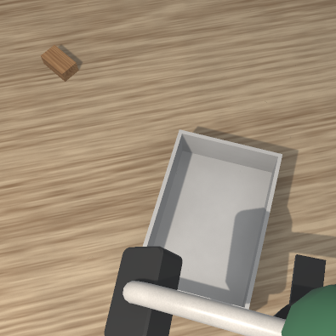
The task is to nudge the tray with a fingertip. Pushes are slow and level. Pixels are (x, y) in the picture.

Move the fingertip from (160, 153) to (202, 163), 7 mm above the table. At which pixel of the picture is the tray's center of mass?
(210, 223)

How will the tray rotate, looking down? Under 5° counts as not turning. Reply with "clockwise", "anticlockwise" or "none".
clockwise
